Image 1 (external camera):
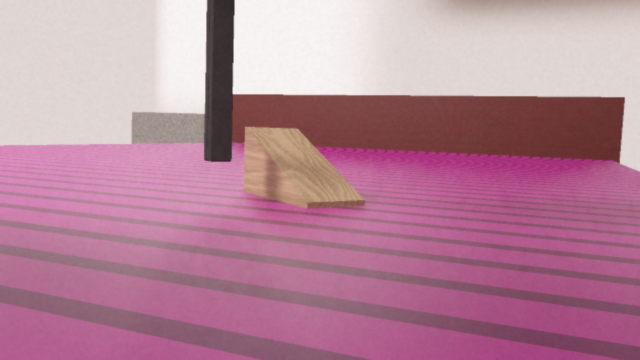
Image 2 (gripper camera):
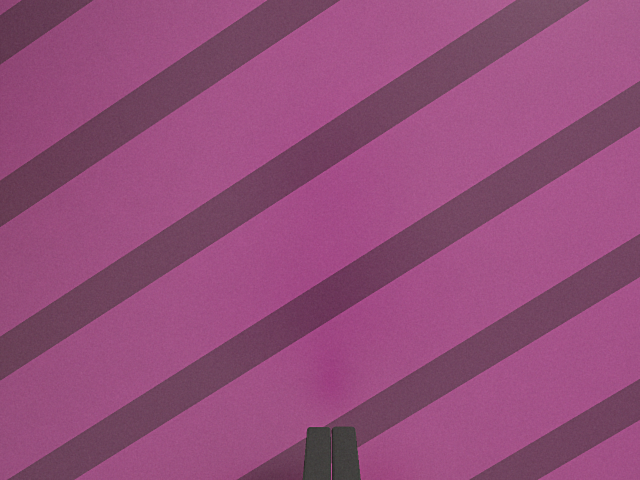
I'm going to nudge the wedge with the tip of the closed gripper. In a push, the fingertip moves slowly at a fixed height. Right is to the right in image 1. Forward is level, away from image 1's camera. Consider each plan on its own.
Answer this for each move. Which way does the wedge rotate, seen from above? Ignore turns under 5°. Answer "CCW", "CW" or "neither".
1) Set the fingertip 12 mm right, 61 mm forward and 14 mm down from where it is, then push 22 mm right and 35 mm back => neither
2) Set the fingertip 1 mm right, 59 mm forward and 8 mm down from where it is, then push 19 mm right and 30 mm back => CCW
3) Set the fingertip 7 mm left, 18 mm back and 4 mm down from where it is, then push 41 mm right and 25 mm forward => CCW
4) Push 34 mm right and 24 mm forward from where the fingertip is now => CW
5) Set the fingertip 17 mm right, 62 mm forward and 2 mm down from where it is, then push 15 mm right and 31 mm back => neither
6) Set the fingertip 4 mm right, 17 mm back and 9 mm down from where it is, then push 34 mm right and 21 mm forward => CCW
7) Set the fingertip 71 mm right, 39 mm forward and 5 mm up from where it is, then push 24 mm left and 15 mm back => neither
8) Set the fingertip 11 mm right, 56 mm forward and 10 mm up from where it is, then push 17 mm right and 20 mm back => neither
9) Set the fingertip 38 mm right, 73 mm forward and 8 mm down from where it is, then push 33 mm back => neither
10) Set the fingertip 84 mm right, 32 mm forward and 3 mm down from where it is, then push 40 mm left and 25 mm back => CW
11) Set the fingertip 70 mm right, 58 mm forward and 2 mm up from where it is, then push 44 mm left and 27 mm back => CCW
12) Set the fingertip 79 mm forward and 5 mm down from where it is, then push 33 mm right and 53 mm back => neither
